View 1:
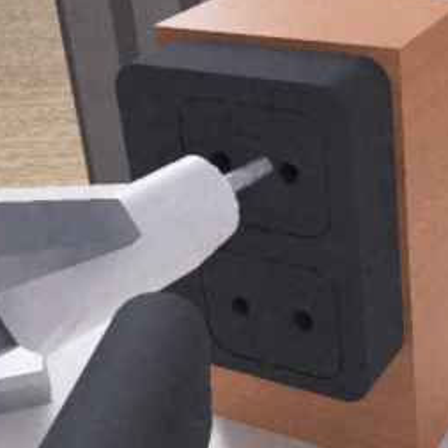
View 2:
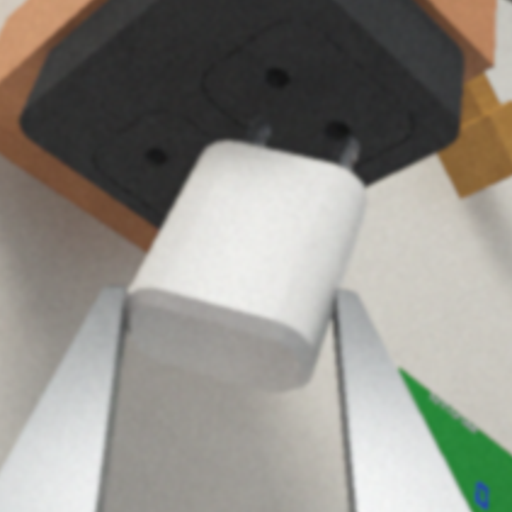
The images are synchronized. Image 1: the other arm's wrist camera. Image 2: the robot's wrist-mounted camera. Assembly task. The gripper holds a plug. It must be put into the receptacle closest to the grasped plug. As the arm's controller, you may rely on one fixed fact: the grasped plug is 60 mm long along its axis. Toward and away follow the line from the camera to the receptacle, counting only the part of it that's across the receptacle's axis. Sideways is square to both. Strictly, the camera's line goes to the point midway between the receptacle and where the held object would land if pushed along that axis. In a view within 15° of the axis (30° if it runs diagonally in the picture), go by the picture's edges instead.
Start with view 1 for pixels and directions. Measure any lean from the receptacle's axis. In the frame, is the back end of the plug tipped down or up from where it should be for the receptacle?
up

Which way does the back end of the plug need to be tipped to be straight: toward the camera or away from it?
The back end needs to be tipped toward the camera.

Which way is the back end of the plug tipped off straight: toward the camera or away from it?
The back end is tipped away from the camera.

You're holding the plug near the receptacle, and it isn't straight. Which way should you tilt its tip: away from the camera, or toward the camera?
away

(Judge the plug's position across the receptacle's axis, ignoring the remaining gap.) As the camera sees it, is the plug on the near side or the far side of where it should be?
the near side

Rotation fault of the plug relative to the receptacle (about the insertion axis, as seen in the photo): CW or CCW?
CCW

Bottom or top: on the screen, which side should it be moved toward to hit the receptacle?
top

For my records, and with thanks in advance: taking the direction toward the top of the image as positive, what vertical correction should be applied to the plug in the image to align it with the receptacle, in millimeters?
+2.1 mm

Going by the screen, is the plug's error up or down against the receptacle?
The error is down on the screen.
